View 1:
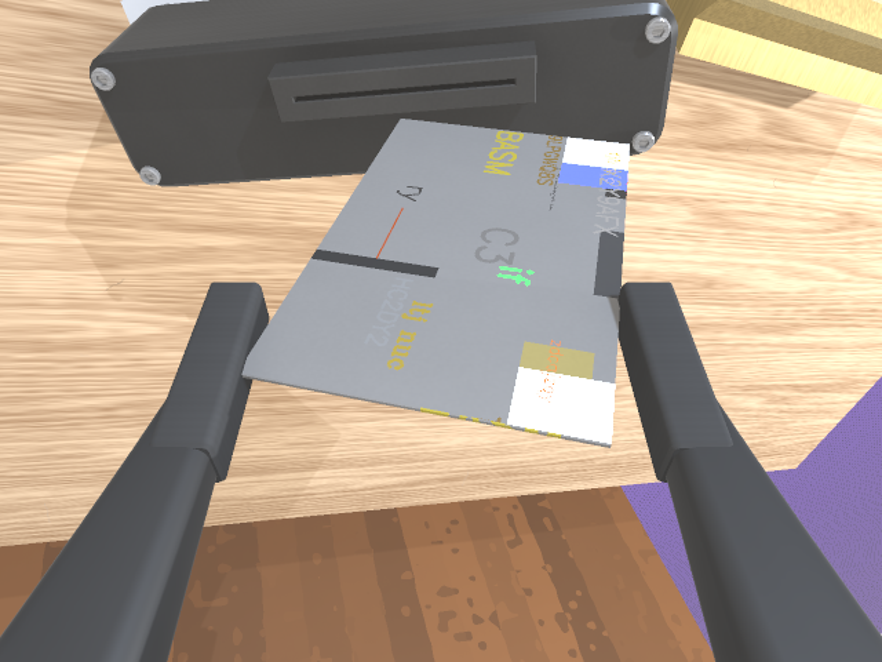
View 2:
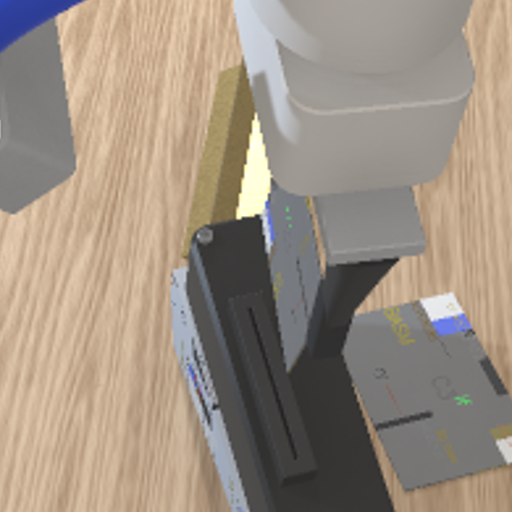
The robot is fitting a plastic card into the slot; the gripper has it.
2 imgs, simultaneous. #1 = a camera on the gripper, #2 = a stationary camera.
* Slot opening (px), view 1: [402, 91]
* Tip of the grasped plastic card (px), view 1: [511, 132]
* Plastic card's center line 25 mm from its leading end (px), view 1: [492, 186]
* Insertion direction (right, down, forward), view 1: [0.05, -0.71, 0.70]
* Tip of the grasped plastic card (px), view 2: [275, 292]
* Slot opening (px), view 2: [272, 381]
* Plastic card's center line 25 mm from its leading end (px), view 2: [284, 272]
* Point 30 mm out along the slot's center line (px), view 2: [282, 344]
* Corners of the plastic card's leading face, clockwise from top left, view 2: [261, 218], [264, 218], [289, 368], [286, 368]
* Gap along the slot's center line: 11 mm
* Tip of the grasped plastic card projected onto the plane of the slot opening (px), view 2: [271, 306]
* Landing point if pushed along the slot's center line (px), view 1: [510, 111]
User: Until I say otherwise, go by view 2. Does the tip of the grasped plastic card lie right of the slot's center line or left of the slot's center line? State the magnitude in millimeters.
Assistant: 6 mm left
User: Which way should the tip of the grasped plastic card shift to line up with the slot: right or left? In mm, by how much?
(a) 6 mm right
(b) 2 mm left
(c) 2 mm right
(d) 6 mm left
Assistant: a
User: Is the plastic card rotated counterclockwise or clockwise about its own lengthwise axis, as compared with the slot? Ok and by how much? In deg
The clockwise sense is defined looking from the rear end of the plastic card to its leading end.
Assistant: 6° clockwise
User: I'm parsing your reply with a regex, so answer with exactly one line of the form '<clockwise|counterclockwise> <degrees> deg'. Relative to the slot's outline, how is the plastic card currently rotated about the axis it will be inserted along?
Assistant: clockwise 6 deg
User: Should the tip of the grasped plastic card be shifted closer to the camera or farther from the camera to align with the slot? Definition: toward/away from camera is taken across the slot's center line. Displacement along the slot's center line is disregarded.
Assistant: Closer
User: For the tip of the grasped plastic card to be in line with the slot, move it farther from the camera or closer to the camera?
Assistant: Closer
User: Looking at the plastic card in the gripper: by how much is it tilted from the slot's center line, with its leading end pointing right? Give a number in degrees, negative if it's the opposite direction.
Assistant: -3
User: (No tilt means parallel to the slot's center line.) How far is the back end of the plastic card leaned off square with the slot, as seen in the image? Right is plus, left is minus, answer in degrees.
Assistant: 3°
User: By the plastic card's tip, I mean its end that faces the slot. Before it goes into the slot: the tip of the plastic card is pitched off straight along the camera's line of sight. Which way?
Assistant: Away from the lens
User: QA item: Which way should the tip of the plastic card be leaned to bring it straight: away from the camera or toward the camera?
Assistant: The tip should be leaned 10° toward the camera.
